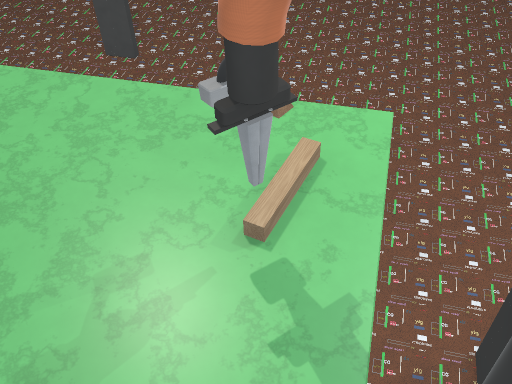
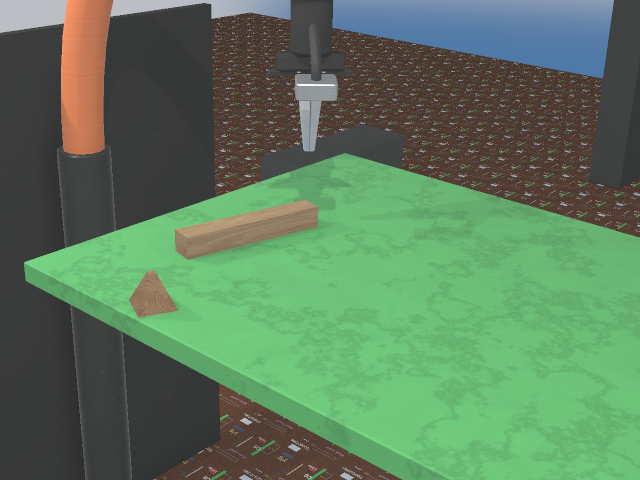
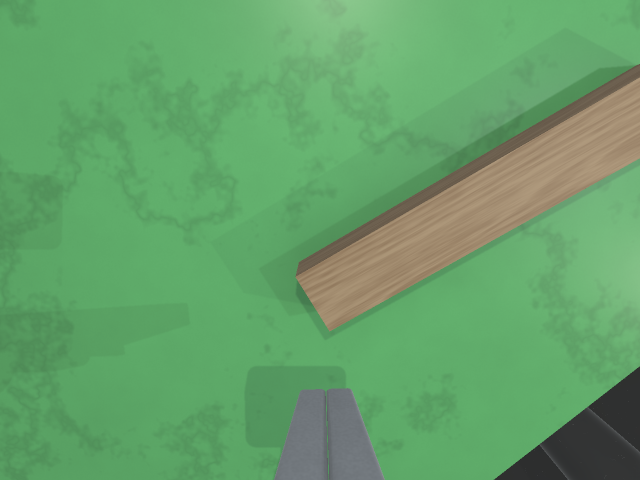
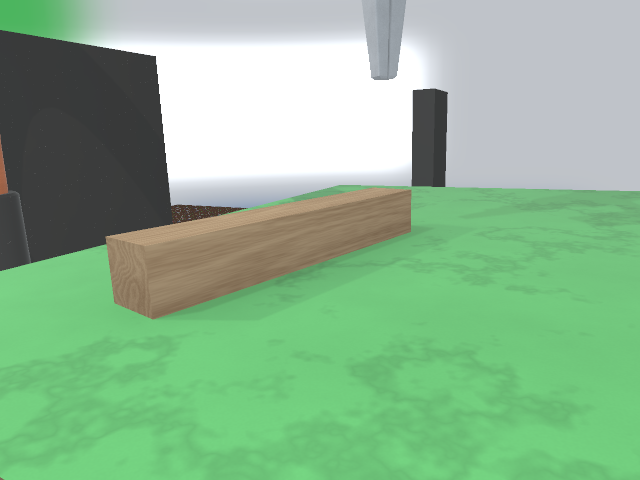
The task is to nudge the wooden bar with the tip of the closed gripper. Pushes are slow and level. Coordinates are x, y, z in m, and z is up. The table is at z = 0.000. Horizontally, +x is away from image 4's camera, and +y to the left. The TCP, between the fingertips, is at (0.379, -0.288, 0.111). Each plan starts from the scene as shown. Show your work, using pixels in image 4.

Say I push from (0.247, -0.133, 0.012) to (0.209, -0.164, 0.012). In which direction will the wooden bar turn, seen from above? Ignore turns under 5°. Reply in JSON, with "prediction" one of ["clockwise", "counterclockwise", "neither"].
Center of mass: (296, 233)
Path: (109, 267) to (142, 289)
Looking along the push, its line passes 0.103 m right of the center of mass.
Pushing on the right turns it counterclockwise.
Answer: {"prediction": "counterclockwise"}

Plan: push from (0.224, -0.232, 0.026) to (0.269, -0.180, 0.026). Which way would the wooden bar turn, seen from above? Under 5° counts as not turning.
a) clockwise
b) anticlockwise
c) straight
Center of mass: (296, 233)
Path: (304, 244) to (209, 228)
Looking along the push, its line passes 0.051 m left of the center of mass.
Pushing on the left turns it clockwise.
Answer: a

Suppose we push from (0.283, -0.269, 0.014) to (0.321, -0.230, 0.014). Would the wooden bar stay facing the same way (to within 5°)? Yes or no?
Center of mass: (296, 233)
Path: (373, 239) to (305, 229)
Looking along the push, its line passes 0.020 m right of the center of mass.
Pushing on the right turns it counterclockwise.
Answer: No

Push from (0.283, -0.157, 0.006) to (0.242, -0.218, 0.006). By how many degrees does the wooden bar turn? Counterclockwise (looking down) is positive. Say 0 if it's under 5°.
Center of mass: (296, 233)
Path: (178, 259) to (279, 277)
Looking along the push, its line passes 0.050 m right of the center of mass.
Pushing on the right turns it counterclockwise.
Answer: 30

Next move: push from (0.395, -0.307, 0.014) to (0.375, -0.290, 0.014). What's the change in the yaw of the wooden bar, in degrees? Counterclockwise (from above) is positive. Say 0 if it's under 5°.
Center of mass: (296, 233)
Path: (405, 208) to (387, 212)
The line of the push goes through the center of mass.
That leaves almost no lever to turn it.
Answer: 0
